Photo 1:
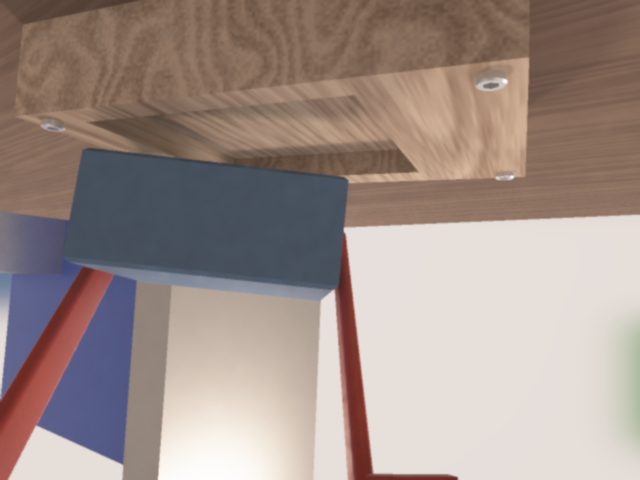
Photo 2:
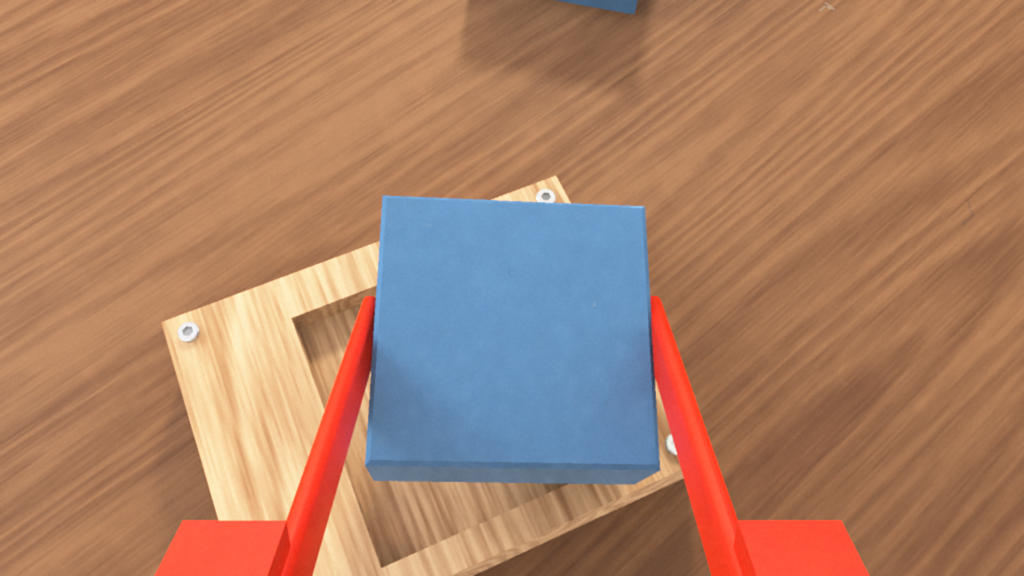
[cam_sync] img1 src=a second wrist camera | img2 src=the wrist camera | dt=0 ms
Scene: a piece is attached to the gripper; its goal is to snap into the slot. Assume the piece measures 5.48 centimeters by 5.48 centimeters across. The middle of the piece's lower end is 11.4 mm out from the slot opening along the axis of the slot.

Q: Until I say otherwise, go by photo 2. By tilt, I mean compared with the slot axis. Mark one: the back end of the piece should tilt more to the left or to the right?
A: left
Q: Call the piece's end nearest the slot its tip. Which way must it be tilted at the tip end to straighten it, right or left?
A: right
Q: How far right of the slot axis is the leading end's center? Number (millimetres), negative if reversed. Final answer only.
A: 10.4
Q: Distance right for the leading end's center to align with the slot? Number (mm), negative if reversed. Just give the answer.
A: -10.4
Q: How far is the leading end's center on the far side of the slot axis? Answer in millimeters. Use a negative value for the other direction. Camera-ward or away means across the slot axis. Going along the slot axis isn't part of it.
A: 1.6
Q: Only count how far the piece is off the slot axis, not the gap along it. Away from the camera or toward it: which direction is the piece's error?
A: Away from the camera.
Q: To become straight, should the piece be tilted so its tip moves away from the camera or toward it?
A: It should be tilted so its tip moves toward the camera.
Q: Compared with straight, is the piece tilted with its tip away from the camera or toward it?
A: It's tilted with its tip away from the camera.
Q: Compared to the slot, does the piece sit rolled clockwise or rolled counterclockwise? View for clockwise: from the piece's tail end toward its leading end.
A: Clockwise
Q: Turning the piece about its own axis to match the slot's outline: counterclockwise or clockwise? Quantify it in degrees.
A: Counterclockwise, 23.9 degrees
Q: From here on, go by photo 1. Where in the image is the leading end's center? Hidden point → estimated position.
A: x=233, y=193
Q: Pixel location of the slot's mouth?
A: x=274, y=150
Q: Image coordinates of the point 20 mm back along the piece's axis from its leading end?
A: x=222, y=270
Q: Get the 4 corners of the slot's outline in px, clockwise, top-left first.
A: x=86, y=122, x=354, y=94, x=419, y=172, x=232, y=180
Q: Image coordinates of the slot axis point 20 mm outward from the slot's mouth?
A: x=270, y=227
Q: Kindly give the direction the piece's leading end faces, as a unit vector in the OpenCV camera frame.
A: [0.10, -0.98, 0.16]
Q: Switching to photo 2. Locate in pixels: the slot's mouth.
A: x=461, y=382
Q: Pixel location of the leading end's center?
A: x=506, y=357
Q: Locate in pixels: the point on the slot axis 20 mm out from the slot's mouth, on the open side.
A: x=457, y=353
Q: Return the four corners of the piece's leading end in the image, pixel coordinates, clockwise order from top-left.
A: x=392, y=243, x=618, y=252, x=628, y=480, x=378, y=476
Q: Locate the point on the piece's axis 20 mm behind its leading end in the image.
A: x=513, y=331
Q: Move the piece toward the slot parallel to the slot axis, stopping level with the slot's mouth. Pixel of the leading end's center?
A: x=505, y=374
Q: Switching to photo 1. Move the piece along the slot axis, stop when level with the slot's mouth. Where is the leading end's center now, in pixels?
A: x=235, y=150
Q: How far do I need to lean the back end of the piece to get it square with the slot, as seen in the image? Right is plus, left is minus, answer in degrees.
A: 4.0°
